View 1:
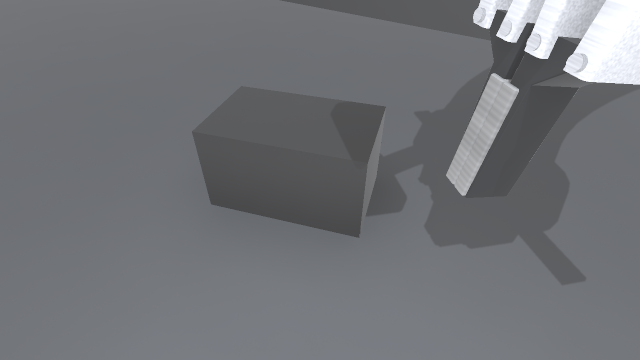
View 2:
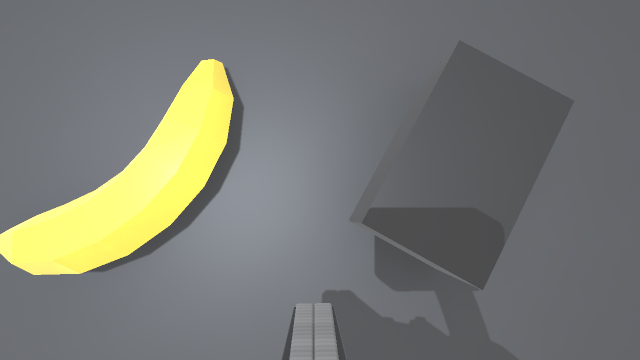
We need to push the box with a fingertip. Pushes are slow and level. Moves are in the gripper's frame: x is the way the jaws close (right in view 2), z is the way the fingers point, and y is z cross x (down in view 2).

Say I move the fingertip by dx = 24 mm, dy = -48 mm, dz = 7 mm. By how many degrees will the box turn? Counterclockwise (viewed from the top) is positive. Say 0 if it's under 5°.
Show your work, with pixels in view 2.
The push goes from (314, 331) to (375, 198).
In view 2, it goes mostly up.
The center of mass is at (446, 168). Projected to the push's height, it's at (465, 162).
The push's line passes left of the center of mass.
Pushing up, left of the center of mass, turns it clockwise.
Answer: -15

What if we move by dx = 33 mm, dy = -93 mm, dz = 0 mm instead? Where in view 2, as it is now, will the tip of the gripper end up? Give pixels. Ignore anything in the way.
(406, 76)

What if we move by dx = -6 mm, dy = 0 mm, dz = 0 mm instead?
(296, 331)

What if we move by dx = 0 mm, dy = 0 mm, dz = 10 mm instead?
(313, 320)

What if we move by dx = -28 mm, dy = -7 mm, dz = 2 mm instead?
(238, 311)

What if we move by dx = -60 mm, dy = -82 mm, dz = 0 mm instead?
(142, 106)
